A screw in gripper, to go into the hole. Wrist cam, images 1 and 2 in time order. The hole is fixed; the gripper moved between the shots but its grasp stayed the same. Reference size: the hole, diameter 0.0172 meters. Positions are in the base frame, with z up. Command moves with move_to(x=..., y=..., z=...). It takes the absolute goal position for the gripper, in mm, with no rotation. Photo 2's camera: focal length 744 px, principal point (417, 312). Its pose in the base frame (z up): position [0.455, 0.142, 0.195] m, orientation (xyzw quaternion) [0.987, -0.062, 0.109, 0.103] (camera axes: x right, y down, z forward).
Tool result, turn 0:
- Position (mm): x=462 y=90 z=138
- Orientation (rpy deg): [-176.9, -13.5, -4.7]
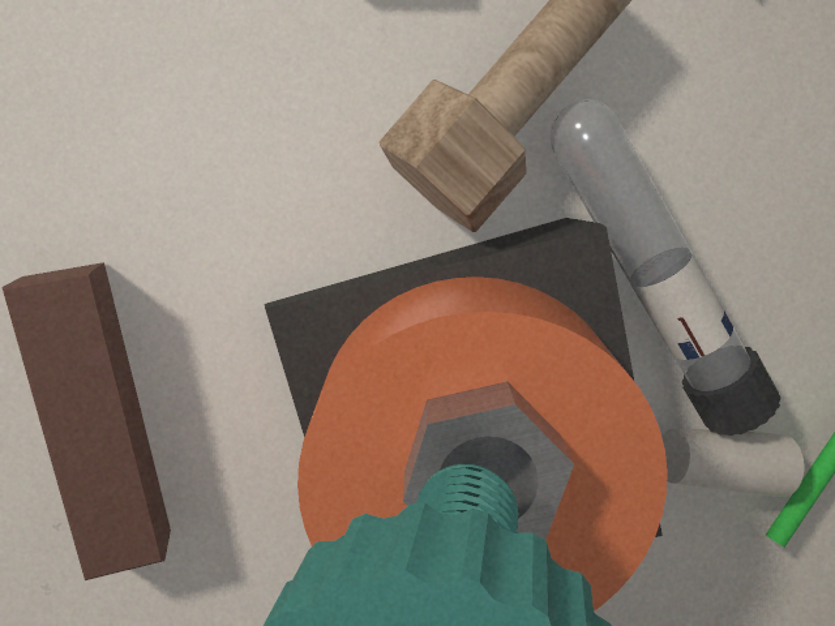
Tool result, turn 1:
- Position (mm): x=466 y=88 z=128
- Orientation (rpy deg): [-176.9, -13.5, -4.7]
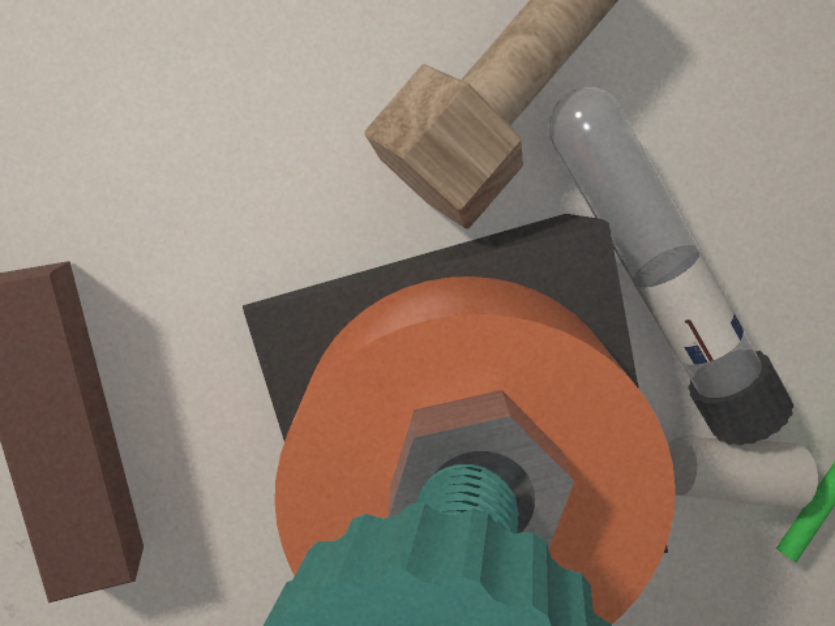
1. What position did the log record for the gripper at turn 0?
x=462 y=90 z=138
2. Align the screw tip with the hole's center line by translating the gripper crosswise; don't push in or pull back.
move_to(x=468, y=88, z=128)
